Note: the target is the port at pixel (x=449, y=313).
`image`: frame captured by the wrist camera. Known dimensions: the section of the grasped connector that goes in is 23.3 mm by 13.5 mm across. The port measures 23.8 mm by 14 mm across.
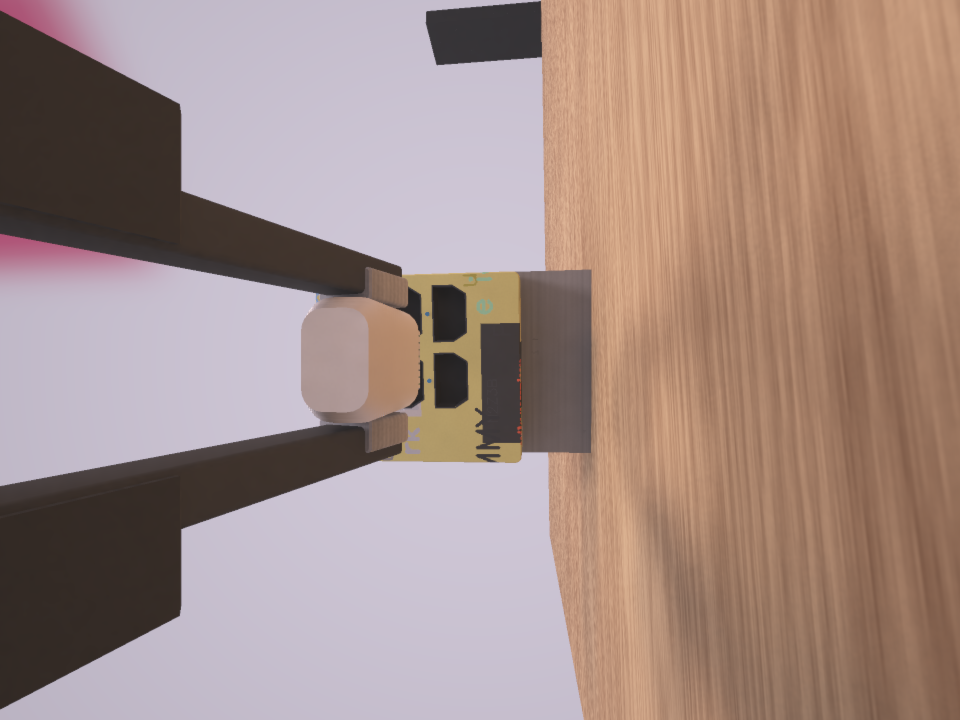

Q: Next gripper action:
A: Tilt the grasped connector's back end 5° down in the image, pivoting on its tip. Shift the grasped connector 3.3 mm right and 13.8 mm up in the image. Then push it straight in.
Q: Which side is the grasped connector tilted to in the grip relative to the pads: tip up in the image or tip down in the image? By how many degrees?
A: 0°
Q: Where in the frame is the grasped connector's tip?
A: (397, 360)
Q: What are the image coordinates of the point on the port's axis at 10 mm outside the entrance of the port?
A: (445, 313)
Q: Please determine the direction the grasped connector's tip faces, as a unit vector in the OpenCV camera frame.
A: [0.10, 0.00, 1.00]
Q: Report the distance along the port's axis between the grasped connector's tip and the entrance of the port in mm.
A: Unclear when looking along the axis: about 54 to 76 mm. A look from the side would help.
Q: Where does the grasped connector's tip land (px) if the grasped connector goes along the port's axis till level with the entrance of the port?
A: (442, 344)
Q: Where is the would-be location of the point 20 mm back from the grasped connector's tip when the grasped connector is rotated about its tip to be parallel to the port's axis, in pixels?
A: (376, 367)
